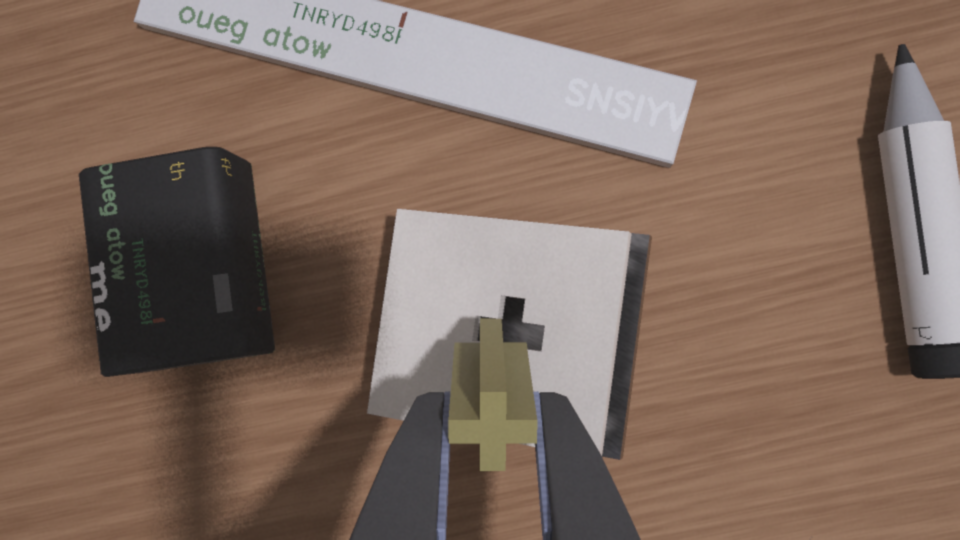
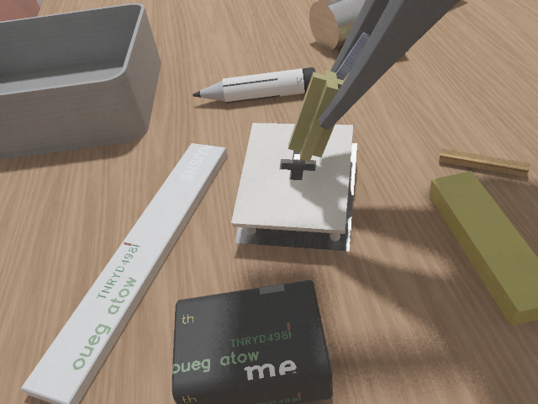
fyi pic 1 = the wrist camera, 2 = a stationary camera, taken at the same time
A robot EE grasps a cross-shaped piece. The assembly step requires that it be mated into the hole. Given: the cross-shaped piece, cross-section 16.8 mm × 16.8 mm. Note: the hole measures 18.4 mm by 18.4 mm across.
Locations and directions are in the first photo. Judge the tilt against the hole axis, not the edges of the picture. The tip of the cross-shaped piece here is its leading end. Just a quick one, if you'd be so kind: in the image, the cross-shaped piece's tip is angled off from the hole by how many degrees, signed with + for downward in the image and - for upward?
-22°

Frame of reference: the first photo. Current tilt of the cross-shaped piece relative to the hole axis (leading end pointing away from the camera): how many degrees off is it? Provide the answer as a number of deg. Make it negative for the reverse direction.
21

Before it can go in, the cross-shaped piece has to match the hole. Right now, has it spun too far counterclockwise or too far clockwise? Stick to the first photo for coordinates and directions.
counterclockwise

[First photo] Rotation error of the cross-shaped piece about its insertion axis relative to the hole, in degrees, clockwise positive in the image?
-4
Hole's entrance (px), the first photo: [508, 333]
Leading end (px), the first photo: [490, 352]
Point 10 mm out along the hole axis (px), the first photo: [494, 332]
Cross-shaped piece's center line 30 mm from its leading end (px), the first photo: [492, 411]
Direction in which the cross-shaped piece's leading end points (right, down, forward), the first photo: [0.00, -0.30, 0.95]
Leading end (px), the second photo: [304, 150]
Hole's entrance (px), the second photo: [297, 164]
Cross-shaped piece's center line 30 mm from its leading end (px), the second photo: [325, 96]
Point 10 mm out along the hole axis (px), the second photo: [295, 153]
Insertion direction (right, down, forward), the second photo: [0.15, 0.50, 0.85]
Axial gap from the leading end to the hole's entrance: 1.20 cm
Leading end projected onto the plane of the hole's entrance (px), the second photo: [306, 164]
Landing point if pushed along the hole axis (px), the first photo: [506, 352]

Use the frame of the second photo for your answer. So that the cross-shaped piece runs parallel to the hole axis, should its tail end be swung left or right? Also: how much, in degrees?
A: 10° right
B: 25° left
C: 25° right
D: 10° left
B

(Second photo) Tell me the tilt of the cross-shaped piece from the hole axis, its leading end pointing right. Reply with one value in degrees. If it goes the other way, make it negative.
-25
